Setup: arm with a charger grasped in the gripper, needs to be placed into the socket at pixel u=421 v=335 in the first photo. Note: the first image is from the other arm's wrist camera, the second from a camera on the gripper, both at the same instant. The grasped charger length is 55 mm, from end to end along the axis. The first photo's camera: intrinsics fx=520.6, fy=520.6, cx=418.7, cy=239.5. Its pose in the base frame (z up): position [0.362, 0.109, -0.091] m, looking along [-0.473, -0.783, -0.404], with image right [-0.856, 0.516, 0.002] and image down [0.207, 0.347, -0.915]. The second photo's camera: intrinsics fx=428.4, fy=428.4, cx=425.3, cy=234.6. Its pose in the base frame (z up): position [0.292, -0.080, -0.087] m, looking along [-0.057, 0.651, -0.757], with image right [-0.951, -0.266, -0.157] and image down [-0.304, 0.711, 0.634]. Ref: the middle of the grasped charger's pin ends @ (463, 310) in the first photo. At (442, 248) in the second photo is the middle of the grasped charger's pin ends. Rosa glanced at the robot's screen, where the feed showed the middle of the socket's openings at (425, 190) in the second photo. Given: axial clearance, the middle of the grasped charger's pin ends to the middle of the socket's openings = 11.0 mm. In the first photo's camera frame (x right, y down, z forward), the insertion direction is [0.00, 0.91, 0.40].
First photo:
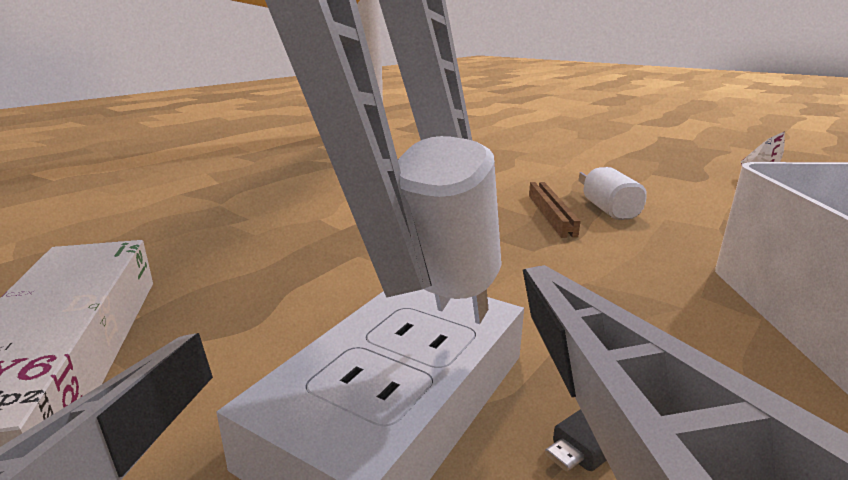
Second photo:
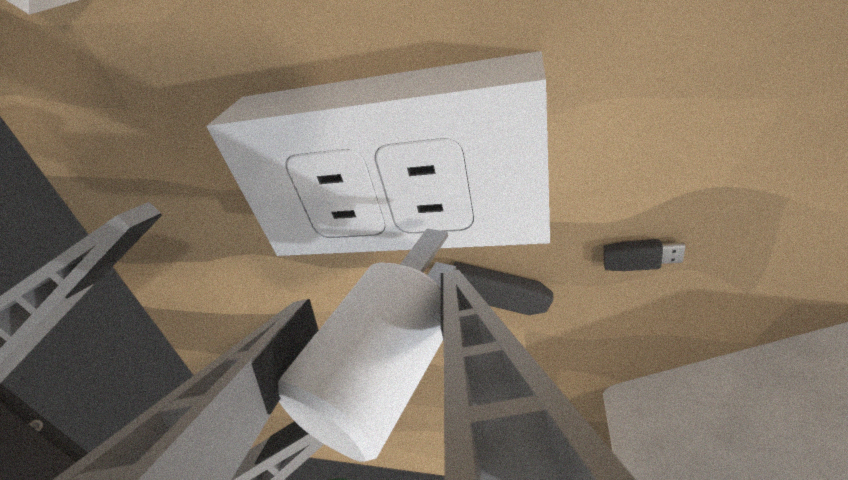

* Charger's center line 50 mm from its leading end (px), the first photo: (443, 175)
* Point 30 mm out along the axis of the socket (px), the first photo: (421, 249)
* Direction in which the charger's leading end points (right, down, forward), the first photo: [0.15, 0.74, 0.65]
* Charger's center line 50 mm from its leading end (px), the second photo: (334, 408)
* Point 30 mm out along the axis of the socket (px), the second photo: (405, 263)
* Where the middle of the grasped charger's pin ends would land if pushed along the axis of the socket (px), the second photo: (447, 224)
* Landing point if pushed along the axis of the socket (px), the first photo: (461, 340)

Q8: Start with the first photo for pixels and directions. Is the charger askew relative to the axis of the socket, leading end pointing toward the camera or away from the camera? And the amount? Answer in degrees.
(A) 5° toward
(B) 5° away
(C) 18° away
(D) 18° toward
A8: C

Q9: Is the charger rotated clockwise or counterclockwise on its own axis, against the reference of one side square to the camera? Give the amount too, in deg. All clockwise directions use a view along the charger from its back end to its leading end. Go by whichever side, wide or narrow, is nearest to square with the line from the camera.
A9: Clockwise, 33°

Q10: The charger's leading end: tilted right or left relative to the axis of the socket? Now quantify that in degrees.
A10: Right, 8°

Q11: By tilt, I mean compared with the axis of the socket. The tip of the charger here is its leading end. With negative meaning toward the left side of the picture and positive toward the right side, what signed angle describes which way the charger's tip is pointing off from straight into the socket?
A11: +8°

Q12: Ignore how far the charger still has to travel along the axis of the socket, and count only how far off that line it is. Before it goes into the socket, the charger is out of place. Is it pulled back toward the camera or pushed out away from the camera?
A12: Pulled back

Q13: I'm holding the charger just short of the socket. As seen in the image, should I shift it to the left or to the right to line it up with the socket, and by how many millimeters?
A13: To the left, 13 mm

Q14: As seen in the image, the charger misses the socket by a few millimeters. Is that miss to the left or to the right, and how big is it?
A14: To the right, 13 mm

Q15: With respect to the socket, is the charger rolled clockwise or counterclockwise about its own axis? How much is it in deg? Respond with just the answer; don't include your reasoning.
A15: Counterclockwise, 1°

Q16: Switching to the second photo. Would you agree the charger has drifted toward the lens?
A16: No

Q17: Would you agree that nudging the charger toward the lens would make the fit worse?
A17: No
